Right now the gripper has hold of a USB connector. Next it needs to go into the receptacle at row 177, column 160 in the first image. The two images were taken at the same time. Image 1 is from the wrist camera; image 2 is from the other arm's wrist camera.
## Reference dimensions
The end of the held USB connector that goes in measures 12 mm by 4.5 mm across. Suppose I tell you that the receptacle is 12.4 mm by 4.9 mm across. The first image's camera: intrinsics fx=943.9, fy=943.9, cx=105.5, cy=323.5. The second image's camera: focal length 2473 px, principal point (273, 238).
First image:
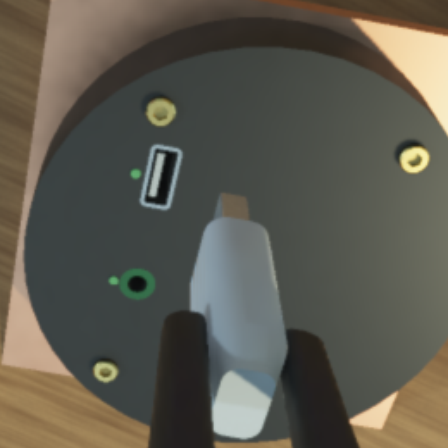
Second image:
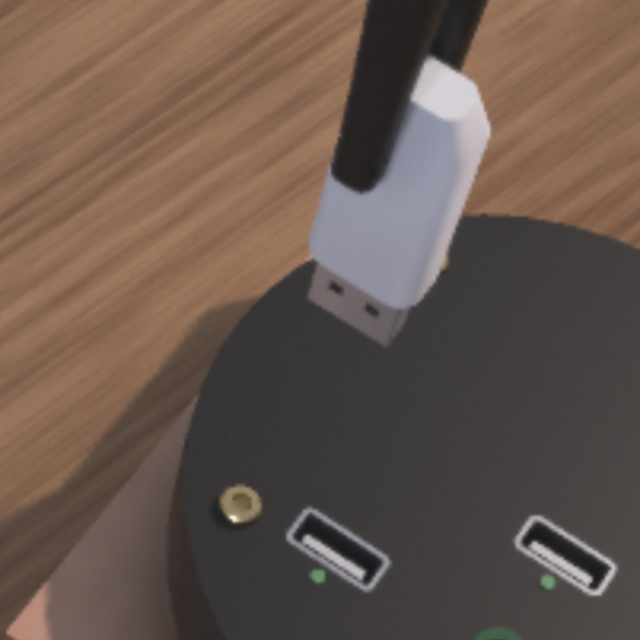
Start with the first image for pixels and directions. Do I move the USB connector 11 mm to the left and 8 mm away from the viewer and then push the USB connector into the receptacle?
Yes. It's already straight, so go ahead.

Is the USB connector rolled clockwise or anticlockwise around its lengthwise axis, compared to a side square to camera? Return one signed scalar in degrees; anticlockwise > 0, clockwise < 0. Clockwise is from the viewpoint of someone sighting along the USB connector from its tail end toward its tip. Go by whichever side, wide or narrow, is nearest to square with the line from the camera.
-18
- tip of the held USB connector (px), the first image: (225, 226)
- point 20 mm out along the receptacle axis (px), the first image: (160, 222)
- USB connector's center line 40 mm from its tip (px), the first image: (238, 368)
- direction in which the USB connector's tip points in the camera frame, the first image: [0.06, -0.55, 0.83]
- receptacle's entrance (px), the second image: (338, 549)
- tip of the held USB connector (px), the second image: (355, 311)
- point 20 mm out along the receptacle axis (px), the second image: (364, 479)
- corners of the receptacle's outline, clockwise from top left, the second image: (309, 511), (385, 561), (367, 587), (290, 537)
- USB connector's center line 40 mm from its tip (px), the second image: (417, 124)
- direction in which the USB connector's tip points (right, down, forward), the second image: [-0.15, 0.55, 0.82]
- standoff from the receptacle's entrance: 39 mm
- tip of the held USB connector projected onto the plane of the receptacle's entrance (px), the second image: (305, 460)
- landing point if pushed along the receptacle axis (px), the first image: (215, 136)

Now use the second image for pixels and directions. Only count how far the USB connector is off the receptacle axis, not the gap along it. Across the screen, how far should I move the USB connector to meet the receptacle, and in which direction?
8 mm to the right

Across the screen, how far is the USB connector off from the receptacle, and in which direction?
8 mm to the left
